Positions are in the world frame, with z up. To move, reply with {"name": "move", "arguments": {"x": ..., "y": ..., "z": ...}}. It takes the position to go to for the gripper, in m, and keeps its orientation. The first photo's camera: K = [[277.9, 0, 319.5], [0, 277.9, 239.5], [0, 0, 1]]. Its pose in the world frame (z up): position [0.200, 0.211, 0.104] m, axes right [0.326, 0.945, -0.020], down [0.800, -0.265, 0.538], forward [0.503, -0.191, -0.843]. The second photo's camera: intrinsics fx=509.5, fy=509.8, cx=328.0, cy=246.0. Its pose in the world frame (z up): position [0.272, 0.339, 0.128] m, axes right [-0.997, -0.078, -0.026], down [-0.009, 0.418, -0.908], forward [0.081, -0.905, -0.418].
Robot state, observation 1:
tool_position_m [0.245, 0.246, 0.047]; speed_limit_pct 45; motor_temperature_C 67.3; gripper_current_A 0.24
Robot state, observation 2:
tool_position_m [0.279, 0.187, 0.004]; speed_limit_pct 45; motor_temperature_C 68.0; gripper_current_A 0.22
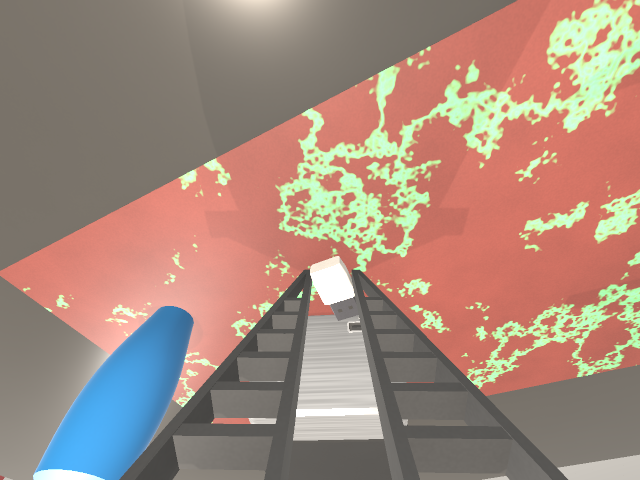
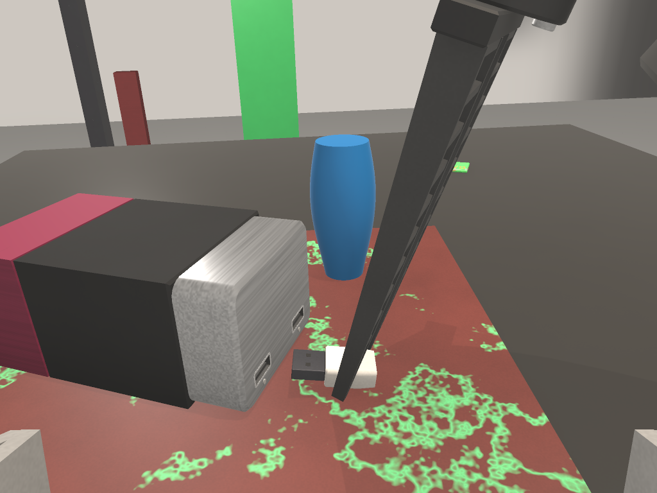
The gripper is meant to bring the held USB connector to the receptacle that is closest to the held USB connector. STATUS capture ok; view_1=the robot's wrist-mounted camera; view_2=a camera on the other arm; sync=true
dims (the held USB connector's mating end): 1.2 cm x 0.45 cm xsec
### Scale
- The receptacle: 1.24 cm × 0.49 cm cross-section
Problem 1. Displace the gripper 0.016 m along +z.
{"name": "move", "arguments": {"x": 0.279, "y": 0.187, "z": 0.020}}
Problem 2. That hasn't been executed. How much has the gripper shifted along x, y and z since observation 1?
[0.034, -0.059, -0.043]
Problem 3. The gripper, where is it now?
[0.279, 0.187, 0.004]
